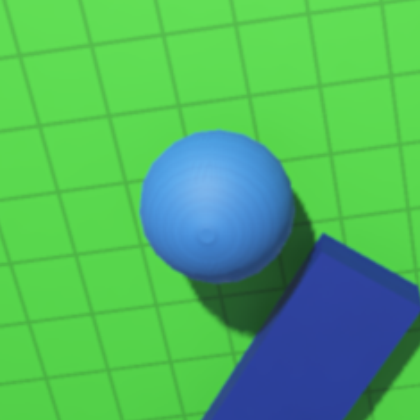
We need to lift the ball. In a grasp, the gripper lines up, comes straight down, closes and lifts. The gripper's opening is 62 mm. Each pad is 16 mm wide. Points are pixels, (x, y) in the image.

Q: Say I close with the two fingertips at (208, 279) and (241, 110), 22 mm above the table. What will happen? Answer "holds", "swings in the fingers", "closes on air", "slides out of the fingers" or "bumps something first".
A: holds
